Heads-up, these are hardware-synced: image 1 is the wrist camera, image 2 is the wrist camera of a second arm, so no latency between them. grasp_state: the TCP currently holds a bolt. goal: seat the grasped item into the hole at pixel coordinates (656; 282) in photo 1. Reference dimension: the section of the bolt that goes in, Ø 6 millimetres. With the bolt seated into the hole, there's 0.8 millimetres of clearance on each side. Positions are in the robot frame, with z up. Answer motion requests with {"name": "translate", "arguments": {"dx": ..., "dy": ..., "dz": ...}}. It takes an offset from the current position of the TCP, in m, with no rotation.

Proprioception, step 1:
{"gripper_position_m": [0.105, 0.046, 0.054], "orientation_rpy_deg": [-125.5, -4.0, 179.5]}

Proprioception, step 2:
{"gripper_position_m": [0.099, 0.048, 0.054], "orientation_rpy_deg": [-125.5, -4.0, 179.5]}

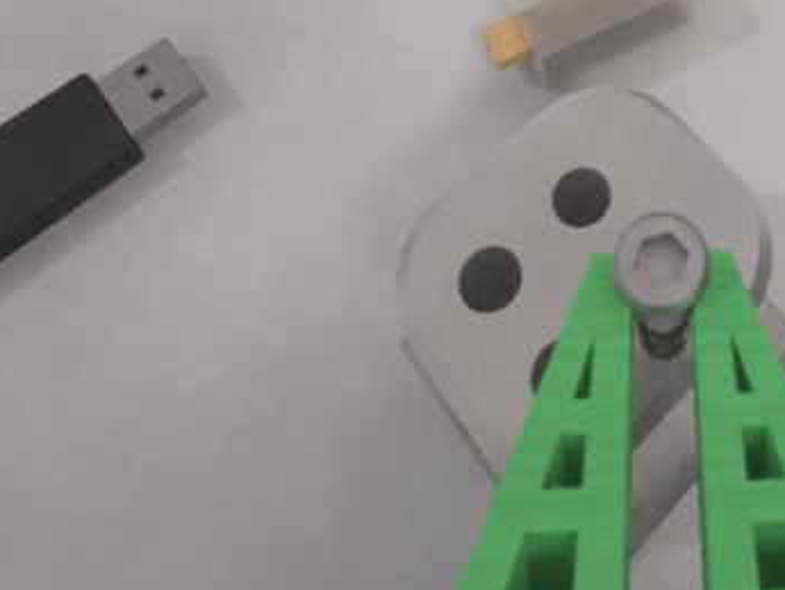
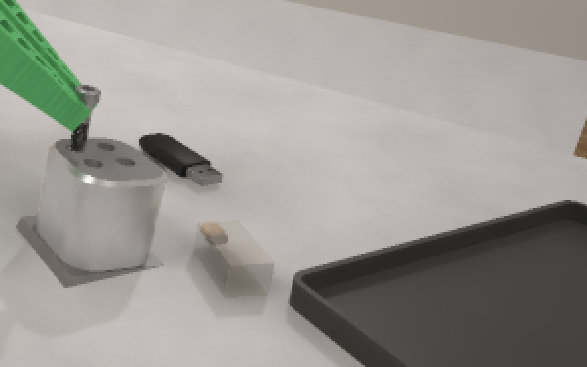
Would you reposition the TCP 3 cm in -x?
{"name": "translate", "arguments": {"dx": -0.030, "dy": 0.000, "dz": 0.000}}
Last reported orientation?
[-125.5, -4.0, 179.5]
